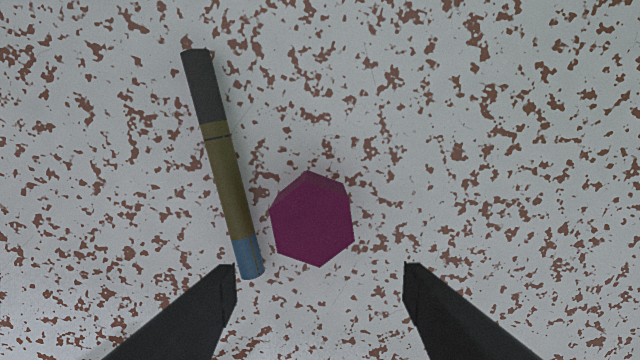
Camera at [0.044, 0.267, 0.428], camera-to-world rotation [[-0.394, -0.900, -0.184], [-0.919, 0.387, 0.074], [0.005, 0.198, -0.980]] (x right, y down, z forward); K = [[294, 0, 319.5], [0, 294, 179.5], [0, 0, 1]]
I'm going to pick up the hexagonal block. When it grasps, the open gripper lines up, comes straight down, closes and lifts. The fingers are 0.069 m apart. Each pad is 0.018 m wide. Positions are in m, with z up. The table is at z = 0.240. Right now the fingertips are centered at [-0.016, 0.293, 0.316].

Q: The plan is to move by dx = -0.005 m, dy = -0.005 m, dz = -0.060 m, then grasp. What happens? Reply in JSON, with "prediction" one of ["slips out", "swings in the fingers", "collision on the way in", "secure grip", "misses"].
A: {"prediction": "secure grip"}
